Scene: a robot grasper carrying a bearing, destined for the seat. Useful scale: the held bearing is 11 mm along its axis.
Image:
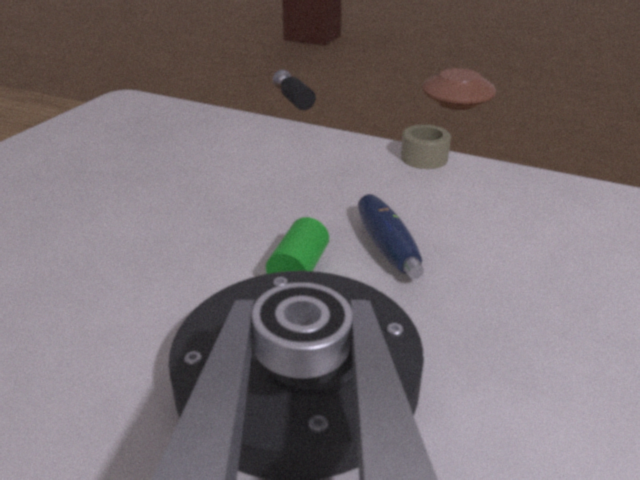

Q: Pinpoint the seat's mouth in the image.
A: (313, 350)
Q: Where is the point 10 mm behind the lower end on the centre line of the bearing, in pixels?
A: (302, 314)
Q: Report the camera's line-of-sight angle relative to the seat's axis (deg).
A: 46
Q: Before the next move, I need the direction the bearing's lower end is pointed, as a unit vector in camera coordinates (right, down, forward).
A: [-0.05, 0.83, 0.55]
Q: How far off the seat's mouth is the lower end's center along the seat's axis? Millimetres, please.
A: 16.6 mm
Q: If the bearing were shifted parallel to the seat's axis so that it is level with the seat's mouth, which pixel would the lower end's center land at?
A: (302, 383)
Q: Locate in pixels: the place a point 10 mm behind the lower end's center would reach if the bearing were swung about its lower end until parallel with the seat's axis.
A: (300, 314)
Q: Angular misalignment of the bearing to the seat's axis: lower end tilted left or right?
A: Left
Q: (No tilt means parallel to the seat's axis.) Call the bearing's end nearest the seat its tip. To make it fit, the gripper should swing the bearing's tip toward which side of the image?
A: Right
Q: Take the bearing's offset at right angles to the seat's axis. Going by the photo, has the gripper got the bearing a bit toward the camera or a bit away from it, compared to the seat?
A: A bit toward the camera, 13.7 mm.
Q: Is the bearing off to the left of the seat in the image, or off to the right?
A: It's off to the left.
